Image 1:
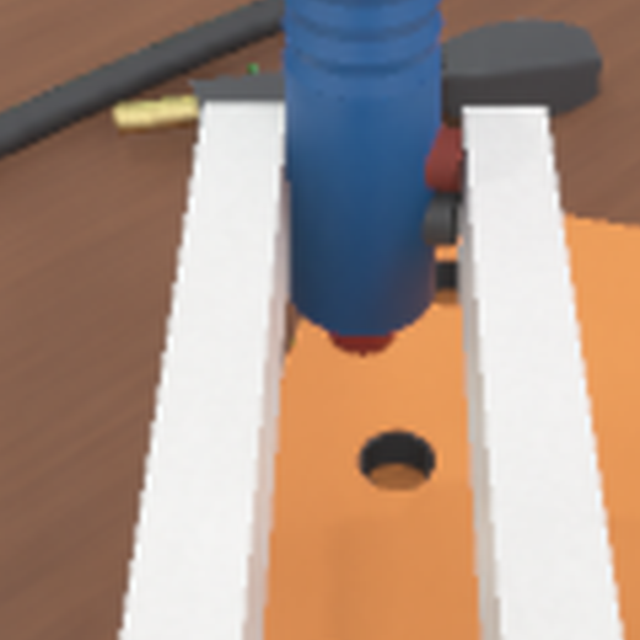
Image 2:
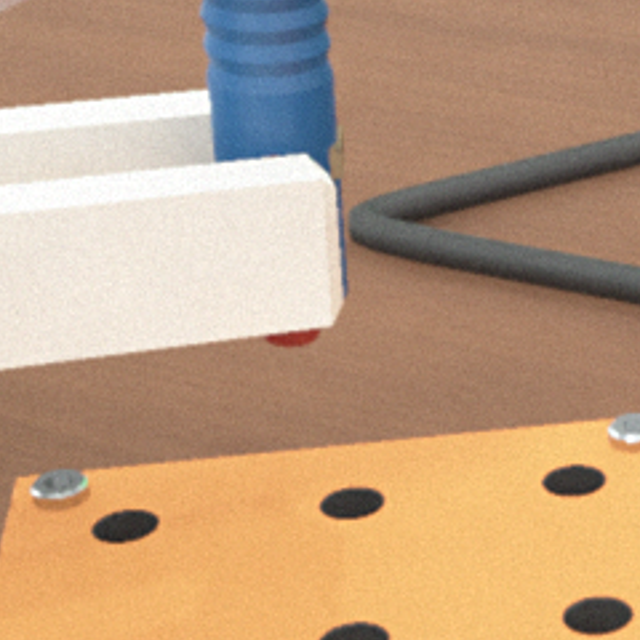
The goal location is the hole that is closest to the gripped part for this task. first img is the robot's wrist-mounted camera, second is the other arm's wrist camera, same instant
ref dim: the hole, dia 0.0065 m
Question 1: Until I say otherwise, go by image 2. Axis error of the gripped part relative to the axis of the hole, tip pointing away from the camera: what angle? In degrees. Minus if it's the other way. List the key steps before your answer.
Tip at (291, 336)
30 mm back along its center line: (267, 46)
If it were straight, that would be at (245, 49)
The difference has a component of 1.1 px away from the camera
At about 3.54 px/mm, that's 1.1 / 3.54 = 0.3 mm
Its back end leans asin(0.3 / 30) = 1° that way, so its tip points toward the camera
Answer: -1

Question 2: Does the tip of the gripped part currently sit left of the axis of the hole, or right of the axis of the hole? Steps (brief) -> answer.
Tip at (291, 336), hole at (352, 503)
Gap along the axis ≈ 18.9 mm
Pushed straight in, it lands at (317, 496)
Its miss has a component of 33.7 px left
Scale that way ≈ 9.56 px/mm
Offset = 33.7 / 9.56 = 3.5 mm
Answer: left

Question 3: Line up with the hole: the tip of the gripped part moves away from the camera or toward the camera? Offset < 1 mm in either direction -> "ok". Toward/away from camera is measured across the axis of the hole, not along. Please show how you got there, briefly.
Image 2: tip at (291, 336), hole at (352, 503)
Image 1: tip at (362, 333), hole at (397, 460)
Let g be the gap along the axis, d the offset away from image 2's camera, and s the offset to the right in image 2
s ≈ -3.5 mm
In image 2 it looks 17.6 mm out along the axis: 0.87 g + 0.5 d = 17.6
In image 1 it looks -3.0 mm across the axis (right is positive): -0.99 d + 0.14 s = -3.0
Solving: g = 18.8 mm, d = 2.5 mm
Answer: toward

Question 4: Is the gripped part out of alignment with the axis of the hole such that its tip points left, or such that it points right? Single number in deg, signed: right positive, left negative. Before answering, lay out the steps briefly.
Tip at (291, 336)
30 mm back along its center line: (267, 46)
If it were straight, that would be at (245, 49)
The difference has a component of 22.5 px right
At about 10.78 px/mm, that's 22.5 / 10.78 = 2.1 mm
Its back end leans asin(2.1 / 30) = 4° that way, so its tip points left
Answer: -4
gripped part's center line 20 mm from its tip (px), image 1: (362, 135)
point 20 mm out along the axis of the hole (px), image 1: (399, 298)
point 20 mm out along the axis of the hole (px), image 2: (326, 332)
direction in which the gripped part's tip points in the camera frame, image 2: [-0.04, 0.84, 0.54]
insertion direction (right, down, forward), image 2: [0.03, 0.83, 0.56]
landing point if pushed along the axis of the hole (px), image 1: (362, 487)
